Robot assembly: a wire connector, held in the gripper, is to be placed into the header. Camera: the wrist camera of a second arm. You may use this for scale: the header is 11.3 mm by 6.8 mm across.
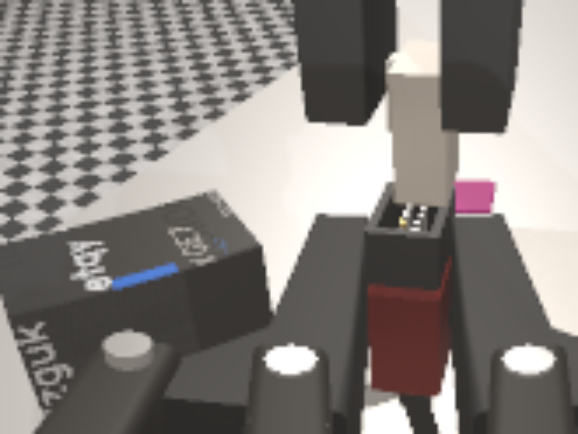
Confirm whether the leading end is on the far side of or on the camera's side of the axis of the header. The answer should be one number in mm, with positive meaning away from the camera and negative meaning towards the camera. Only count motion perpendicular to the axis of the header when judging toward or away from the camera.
-0.1
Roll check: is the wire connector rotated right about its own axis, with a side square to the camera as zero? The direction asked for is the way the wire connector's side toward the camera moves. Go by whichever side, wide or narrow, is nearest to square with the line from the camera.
no
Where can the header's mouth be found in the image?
(411, 208)
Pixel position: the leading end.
(428, 186)
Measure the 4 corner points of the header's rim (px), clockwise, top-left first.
(394, 186), (444, 189), (430, 231), (375, 227)
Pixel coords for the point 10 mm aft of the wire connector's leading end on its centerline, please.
(427, 115)
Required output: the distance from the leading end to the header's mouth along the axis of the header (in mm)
3.2
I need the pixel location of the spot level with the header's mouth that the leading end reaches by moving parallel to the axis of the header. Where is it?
(428, 208)
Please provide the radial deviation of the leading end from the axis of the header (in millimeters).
2.2
